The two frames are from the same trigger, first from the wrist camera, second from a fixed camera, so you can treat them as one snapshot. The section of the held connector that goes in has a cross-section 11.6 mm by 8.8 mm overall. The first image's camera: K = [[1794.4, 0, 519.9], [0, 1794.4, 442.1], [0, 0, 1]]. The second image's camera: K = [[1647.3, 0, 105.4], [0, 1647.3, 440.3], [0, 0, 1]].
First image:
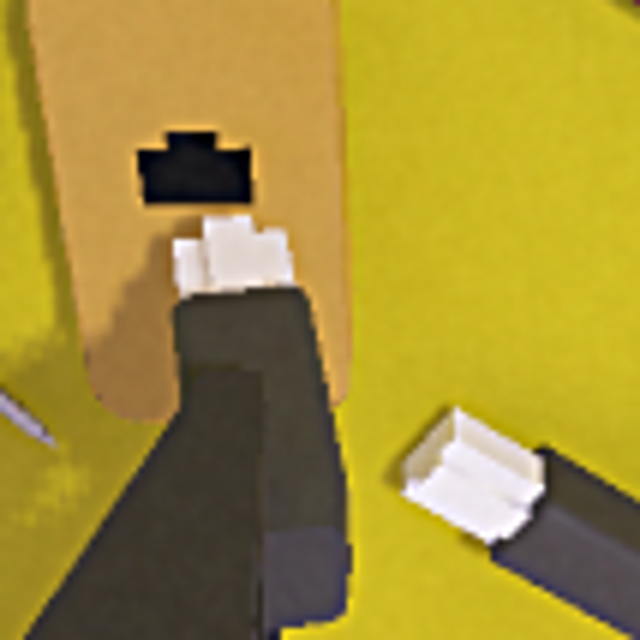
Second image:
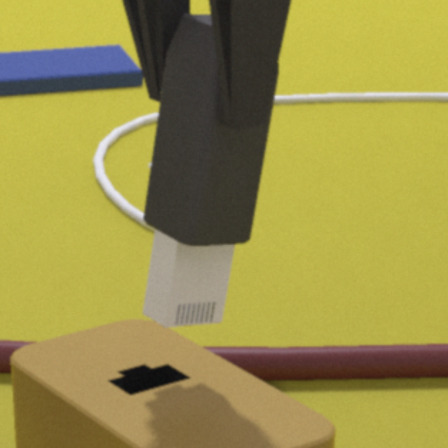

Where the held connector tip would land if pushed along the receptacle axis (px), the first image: (239,204)
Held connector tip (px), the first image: (231,259)
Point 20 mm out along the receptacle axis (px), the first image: (177,279)
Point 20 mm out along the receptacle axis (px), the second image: (147,268)
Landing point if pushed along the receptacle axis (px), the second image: (182,380)
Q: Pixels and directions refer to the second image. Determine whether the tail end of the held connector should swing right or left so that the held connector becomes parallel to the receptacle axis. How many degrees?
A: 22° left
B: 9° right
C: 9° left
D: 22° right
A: C
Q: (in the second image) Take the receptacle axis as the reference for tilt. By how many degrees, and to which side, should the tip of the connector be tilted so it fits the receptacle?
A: 9° to the right
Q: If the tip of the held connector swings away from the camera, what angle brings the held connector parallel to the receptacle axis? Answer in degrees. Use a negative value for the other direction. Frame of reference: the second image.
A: 3
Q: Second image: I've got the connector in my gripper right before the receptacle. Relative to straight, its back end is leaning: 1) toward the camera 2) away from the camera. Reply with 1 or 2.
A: 2
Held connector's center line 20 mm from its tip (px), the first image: (249,375)
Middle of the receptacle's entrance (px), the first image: (196,177)
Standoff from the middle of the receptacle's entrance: 11 mm
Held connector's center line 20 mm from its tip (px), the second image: (200,202)
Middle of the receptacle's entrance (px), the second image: (149,379)
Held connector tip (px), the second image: (182,319)
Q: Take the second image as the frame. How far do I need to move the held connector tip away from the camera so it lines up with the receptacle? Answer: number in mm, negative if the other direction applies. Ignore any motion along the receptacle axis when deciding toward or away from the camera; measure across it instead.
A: 0
